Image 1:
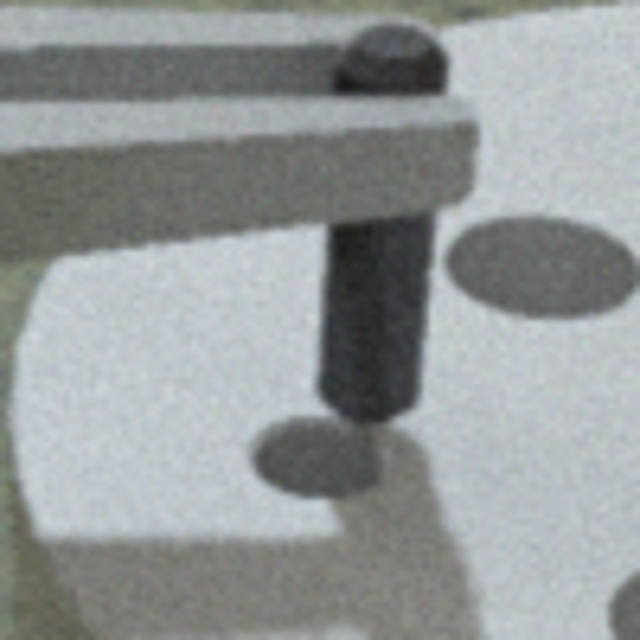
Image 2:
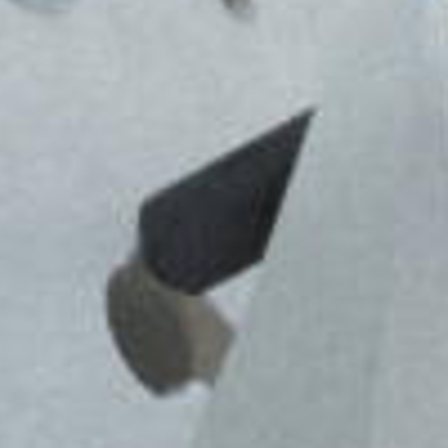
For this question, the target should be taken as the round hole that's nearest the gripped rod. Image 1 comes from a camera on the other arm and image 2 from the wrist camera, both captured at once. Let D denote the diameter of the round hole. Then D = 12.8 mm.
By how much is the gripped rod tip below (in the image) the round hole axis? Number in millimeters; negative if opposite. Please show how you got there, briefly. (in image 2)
Leading end at [159, 253], round hole at [157, 333]
Gap along the axis ≈ 2.5 mm
Pushed straight in, it lands at [138, 264]
Its miss has a component of 69.0 px up in the image
Scale that way ≈ 10.58 px/mm
Offset = 69.0 / 10.58 = 6.5 mm
Answer: -6.5
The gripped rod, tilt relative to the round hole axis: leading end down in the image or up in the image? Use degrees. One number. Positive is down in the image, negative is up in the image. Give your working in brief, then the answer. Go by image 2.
Leading end at [159, 253]
10 mm back along its center line: [244, 208]
If it were straight, that would be at [244, 208]
The difference has a component of 0.0 px down in the image
At about 10.73 px/mm, that's 0.0 / 10.73 = 0.0 mm
Its back end leans asin(0.0 / 10) = 0° that way
Answer: 0
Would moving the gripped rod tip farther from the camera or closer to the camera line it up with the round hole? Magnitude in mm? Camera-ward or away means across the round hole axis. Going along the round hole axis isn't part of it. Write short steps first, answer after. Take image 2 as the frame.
Image 2: leading end at [159, 253], round hole at [157, 333]
Image 1: leading end at [366, 407], round hole at [318, 457]
Let g be the gap along the axis, d the offset away from image 2's camera, and s the offset downward in image 2
s ≈ -6.5 mm
In image 2 it looks 3.5 mm out along the axis: 0.86 g + 0.51 d + 0.01 s = 3.5
In image 1 it looks 4.5 mm across the axis (right is positive): 0.96 d - 0.27 s = 4.5
Solving: g = 2.4 mm, d = 2.9 mm
Answer: 2.9 mm closer
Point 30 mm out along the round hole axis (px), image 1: [335, 190]
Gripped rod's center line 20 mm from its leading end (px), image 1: [380, 232]
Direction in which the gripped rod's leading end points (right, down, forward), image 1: [-0.04, 0.77, 0.64]
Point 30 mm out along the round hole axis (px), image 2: [425, 193]
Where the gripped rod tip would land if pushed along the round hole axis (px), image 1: [365, 428]
